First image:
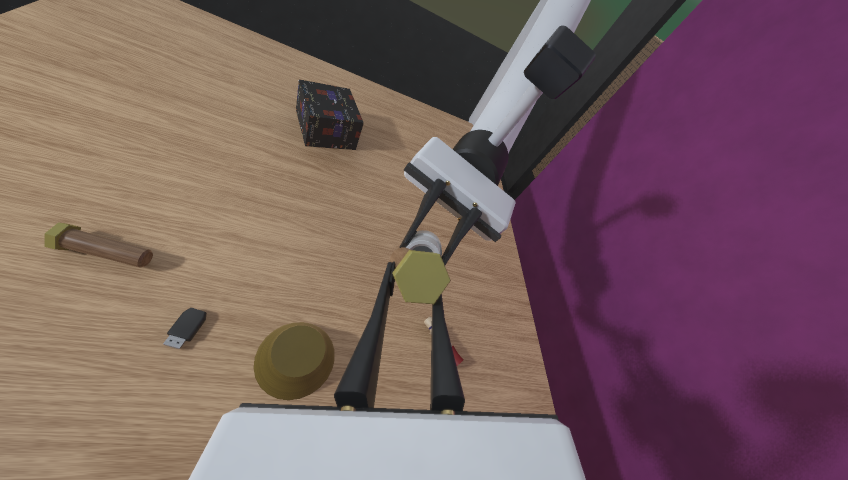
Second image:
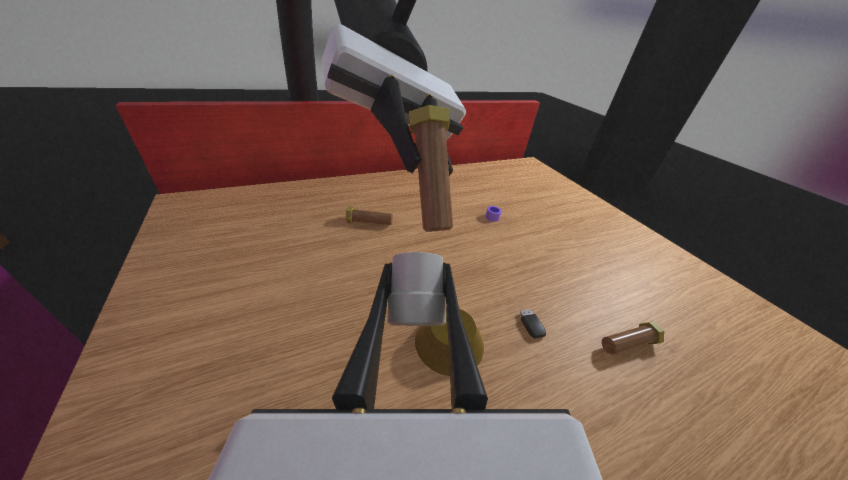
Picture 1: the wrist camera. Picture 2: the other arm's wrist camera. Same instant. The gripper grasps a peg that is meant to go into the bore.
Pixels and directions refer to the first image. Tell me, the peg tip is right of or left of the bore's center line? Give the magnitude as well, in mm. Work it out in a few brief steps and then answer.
Tip at (402, 260), bore at (421, 259)
Gap along the axis ≈ 18.1 mm
Pushed straight in, it lands at (405, 254)
Its miss has a component of 17.2 px left
Scale that way ≈ 1.28 px/mm
Offset = 17.2 / 1.28 = 13.4 mm
=> left, 13.4 mm
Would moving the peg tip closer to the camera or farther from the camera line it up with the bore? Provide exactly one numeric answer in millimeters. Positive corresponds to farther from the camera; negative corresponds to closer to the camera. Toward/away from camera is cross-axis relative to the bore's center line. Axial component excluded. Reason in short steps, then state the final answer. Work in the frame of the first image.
The first image: tip at (402, 260), bore at (421, 259)
The second image: tip at (438, 230), bore at (417, 257)
Let g be the gap along the axis, d the offset away from the first image's camera, and s the offset to the right in the first image
s ≈ -13.5 mm
In the first image it looks 2.9 mm out along the axis: 0.27 g + 0.96 d + 0.1 s = 2.9
In the second image it looks 16.8 mm out along the axis: 0.98 g - 0.19 d + 0.07 s = 16.8
Solving: g = 18.0 mm, d = -0.6 mm
=> +0.6
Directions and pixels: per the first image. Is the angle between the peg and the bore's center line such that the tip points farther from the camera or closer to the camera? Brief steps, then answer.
Tip at (402, 260)
50 mm back along its center line: (414, 270)
If it were straight, that would be at (393, 285)
The difference has a component of 17.6 px closer to the camera
At about 1.72 px/mm, that's 17.6 / 1.72 = 10.2 mm
Its tail end leans asin(10.2 / 50) = 12° that way, so its tip points farther from the camera
=> farther
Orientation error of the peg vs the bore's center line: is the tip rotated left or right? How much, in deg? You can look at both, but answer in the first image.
left, 11°
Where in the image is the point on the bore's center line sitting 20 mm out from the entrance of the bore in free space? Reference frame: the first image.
(420, 266)
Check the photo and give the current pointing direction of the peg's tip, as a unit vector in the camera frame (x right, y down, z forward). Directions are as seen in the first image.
[-0.22, -0.02, 0.98]
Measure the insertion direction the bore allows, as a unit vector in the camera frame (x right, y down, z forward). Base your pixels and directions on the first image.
[0.01, -0.18, 0.98]
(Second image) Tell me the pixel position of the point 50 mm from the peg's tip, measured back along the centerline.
(431, 152)
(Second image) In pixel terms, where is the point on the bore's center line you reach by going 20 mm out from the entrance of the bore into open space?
(418, 225)
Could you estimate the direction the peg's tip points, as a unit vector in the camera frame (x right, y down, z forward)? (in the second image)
[0.08, 1.00, -0.02]
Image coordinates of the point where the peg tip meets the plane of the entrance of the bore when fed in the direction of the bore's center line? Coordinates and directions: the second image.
(438, 259)
